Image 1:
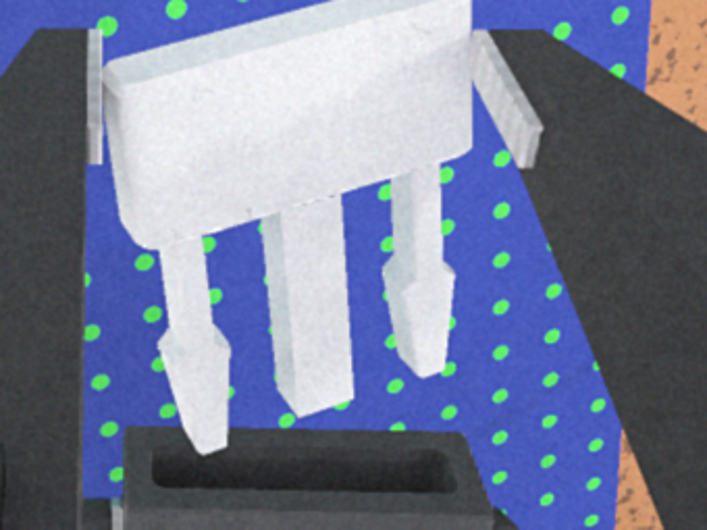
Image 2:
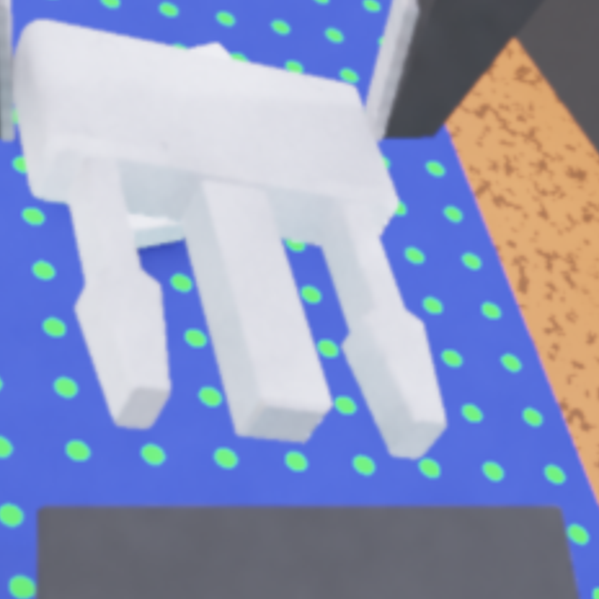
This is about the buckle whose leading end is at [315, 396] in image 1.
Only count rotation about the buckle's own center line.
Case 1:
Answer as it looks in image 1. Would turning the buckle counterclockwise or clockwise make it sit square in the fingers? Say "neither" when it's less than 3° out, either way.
Clockwise
